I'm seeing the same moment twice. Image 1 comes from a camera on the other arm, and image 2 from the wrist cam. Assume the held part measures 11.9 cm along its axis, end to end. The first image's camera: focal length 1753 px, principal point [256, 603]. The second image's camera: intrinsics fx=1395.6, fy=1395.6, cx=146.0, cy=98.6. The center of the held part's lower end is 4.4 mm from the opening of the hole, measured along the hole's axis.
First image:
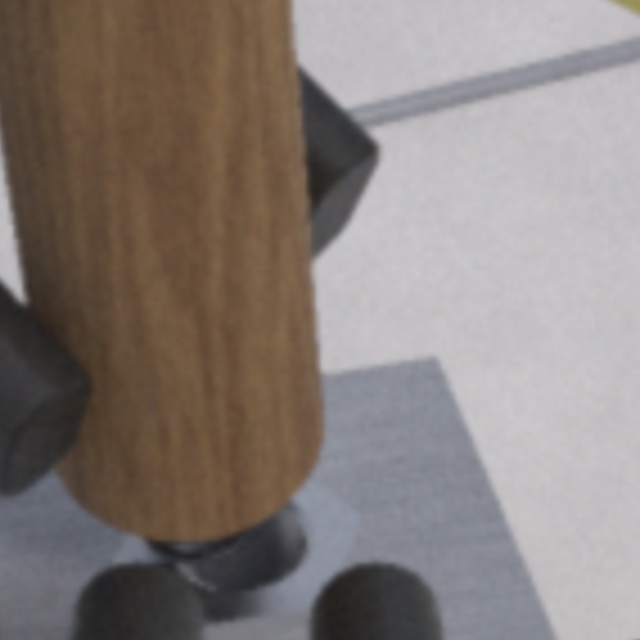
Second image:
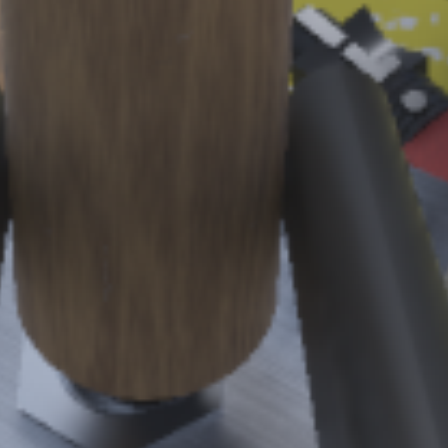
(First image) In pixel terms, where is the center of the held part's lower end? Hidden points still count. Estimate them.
[196, 515]
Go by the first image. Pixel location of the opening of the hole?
[240, 537]
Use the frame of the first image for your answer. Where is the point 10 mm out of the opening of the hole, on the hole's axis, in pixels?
[237, 479]
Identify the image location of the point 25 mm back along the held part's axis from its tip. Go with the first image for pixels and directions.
[181, 390]
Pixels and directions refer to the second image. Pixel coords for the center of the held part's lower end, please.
[146, 360]
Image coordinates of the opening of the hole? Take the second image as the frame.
[121, 350]
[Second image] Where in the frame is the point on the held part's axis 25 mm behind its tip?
[146, 250]
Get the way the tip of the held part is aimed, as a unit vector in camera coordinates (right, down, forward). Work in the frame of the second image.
[0.00, 0.66, 0.75]
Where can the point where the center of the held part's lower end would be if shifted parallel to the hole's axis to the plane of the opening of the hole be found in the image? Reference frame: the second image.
[150, 372]
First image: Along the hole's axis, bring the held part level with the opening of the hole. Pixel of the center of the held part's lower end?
[198, 540]
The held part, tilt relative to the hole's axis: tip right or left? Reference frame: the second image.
left
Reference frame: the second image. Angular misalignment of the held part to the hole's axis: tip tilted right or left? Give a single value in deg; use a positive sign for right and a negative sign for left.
-10.1
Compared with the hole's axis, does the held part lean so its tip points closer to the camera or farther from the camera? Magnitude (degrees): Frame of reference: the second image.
4.7° closer
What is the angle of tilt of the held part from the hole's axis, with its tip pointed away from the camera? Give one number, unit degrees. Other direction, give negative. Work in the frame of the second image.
-4.7
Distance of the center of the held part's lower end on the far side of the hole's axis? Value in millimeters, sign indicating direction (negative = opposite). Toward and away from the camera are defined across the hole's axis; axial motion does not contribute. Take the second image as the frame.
-4.6
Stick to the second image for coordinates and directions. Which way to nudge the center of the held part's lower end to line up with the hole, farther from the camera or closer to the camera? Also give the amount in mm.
4.6 mm farther
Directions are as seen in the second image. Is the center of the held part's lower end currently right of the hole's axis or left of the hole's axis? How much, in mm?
2.7 mm right
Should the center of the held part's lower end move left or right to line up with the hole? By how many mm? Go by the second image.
2.7 mm left
